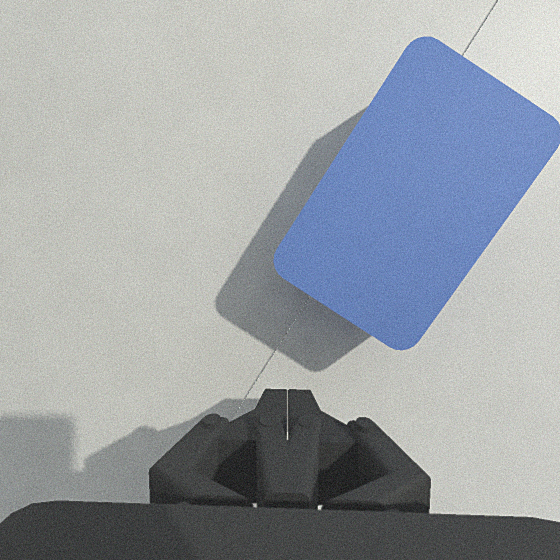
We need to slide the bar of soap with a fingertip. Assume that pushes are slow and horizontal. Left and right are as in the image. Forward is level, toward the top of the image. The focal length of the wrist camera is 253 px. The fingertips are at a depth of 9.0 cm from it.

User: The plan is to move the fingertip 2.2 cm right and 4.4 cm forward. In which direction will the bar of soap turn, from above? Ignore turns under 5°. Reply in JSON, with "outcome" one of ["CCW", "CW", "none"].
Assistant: {"outcome": "none"}

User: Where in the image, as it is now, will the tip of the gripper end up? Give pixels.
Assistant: (352, 290)

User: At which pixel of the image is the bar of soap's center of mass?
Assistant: (395, 208)

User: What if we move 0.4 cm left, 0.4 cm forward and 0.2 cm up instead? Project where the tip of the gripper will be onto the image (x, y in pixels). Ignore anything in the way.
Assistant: (276, 404)

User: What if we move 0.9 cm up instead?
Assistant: (287, 429)

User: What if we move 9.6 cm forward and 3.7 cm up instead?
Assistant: (290, 30)
